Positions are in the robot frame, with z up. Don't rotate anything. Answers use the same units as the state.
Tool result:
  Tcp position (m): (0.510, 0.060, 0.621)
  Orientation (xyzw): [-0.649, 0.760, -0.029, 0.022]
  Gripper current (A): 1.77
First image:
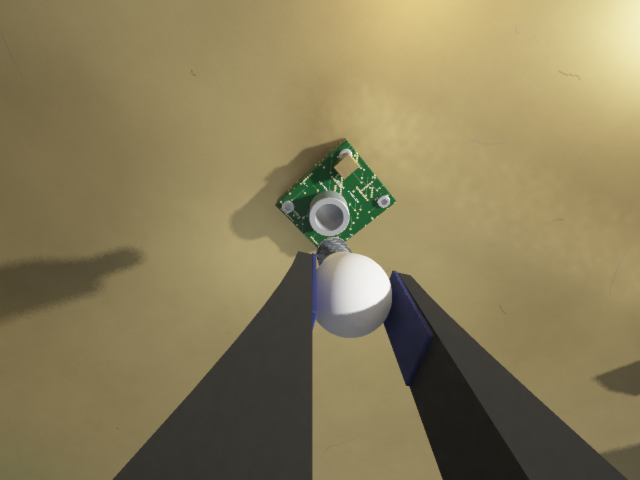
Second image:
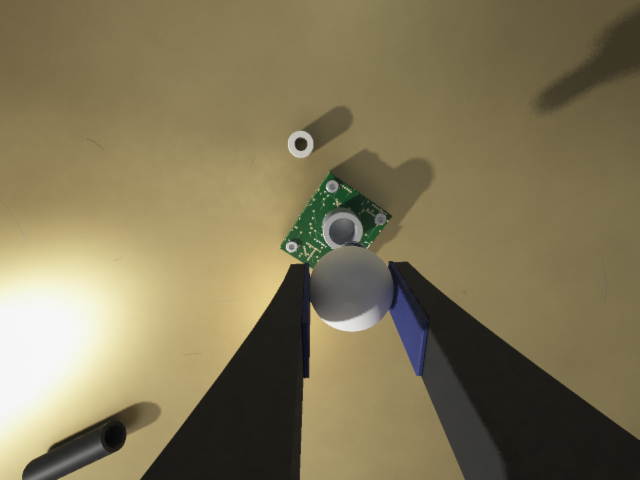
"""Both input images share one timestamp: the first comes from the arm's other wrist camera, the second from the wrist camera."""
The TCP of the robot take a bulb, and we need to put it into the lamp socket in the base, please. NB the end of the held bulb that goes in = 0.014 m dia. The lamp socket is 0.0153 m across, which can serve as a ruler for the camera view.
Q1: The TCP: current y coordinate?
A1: 0.060 m

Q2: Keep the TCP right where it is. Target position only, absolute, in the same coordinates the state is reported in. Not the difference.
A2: (0.510, 0.060, 0.621)
